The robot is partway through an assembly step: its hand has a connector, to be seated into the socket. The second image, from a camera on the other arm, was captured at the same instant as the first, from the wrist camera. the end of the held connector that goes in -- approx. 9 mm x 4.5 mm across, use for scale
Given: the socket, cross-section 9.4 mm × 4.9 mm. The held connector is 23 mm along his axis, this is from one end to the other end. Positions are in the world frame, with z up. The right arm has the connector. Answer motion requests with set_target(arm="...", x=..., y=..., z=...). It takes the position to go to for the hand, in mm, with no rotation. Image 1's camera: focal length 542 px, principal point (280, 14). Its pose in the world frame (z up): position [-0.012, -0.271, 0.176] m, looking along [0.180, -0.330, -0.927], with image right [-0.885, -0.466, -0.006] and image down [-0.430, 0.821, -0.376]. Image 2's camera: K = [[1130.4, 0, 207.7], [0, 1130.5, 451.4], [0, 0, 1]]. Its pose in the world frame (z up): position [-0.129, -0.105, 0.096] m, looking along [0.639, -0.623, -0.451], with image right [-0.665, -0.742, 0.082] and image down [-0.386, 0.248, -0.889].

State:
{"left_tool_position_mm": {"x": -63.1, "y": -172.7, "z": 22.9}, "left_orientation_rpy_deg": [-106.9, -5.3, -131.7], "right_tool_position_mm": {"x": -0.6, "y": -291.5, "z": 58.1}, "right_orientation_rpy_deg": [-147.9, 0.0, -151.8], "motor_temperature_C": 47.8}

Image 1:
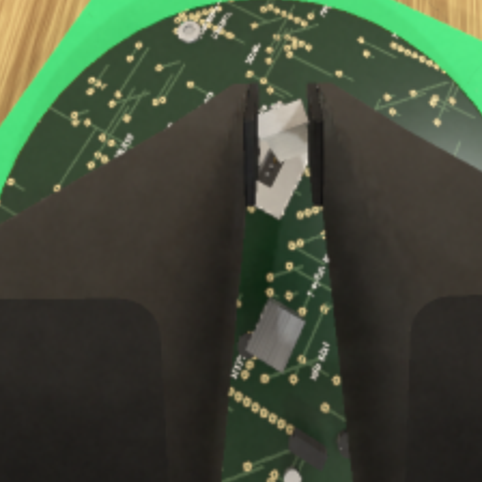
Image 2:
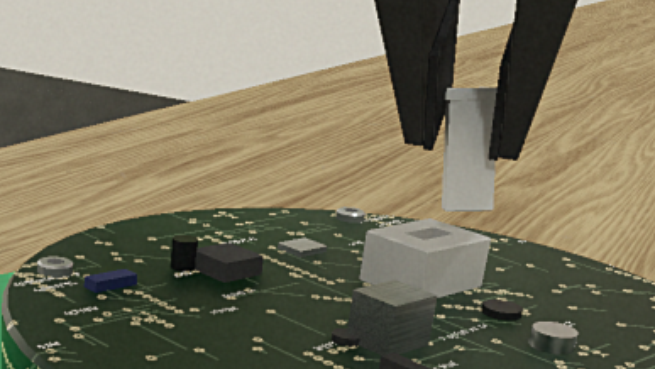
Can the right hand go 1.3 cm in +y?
set_target(arm="right", x=-0.6, y=-278.5, z=58.1)
